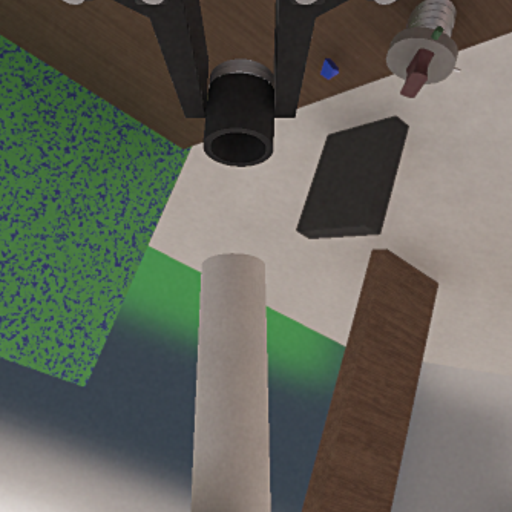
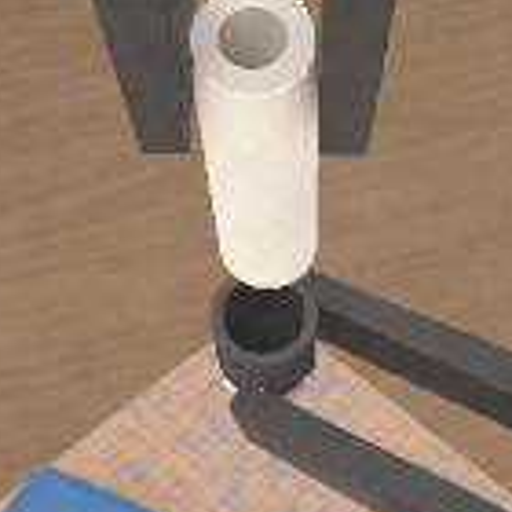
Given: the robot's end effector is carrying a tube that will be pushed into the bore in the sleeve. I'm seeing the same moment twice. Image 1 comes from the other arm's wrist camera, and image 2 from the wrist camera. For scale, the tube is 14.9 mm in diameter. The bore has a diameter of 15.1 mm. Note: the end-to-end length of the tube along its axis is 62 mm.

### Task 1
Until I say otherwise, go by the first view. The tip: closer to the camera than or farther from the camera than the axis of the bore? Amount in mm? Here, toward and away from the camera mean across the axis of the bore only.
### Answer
closer, 2.3 mm
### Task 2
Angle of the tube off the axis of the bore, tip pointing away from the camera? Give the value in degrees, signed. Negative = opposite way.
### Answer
1
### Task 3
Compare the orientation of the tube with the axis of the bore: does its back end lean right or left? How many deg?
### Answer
right, 3 deg
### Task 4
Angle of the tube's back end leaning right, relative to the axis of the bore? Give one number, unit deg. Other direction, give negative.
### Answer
3
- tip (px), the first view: [233, 266]
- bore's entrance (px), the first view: [238, 148]
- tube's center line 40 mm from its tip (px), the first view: [231, 457]
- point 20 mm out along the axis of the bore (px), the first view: [234, 214]
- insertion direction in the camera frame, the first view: [0.03, -0.85, 0.52]
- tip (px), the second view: [268, 242]
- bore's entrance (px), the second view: [263, 314]
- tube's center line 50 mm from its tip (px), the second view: [256, 89]
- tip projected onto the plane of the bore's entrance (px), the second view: [272, 323]
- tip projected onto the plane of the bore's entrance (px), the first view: [240, 143]
